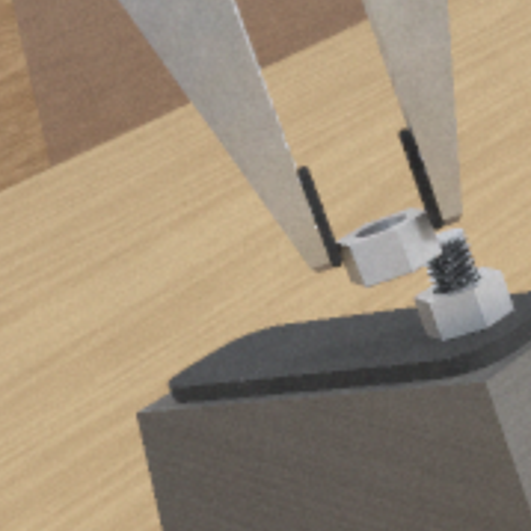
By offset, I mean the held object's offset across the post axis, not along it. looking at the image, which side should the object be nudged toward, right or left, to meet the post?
right

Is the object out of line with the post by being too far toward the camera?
Yes

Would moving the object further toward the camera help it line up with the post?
No

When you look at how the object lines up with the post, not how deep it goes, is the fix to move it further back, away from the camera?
Yes
